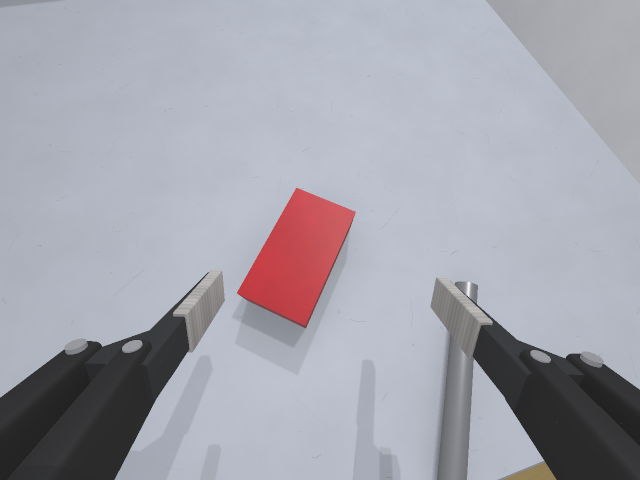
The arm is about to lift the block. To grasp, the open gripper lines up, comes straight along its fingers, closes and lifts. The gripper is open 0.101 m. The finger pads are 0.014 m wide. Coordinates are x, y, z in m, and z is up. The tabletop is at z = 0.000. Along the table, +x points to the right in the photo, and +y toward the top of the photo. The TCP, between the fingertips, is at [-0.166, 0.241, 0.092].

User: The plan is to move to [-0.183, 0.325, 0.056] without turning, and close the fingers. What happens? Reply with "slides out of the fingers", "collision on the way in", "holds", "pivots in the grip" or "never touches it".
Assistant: never touches it

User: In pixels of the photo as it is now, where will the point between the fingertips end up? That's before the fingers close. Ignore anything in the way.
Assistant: [301, 182]
